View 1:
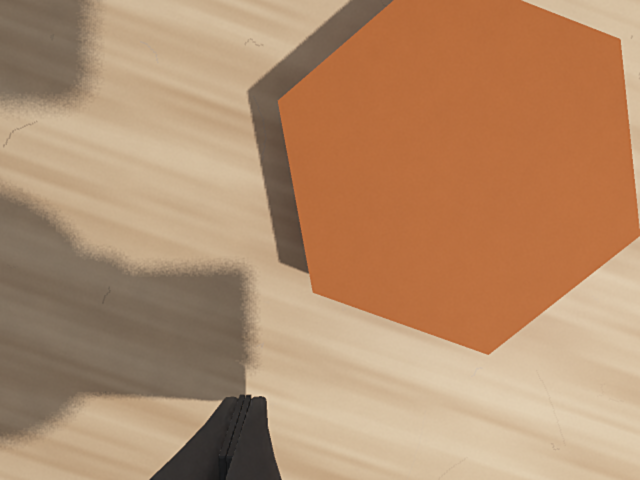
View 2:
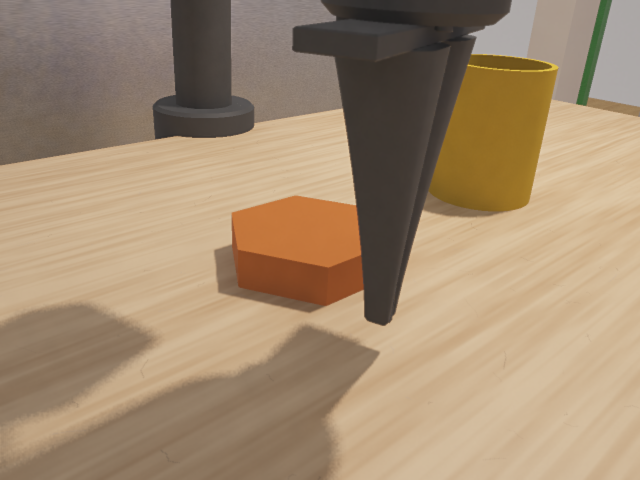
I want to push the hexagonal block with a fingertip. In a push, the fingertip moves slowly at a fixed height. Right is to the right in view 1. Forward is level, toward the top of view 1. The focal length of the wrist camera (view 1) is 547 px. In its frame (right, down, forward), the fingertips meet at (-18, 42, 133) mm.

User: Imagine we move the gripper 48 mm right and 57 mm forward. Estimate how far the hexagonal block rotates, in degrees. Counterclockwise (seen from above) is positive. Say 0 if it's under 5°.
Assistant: 0

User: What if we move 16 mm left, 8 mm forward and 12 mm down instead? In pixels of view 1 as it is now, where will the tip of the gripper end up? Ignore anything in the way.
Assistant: (191, 366)
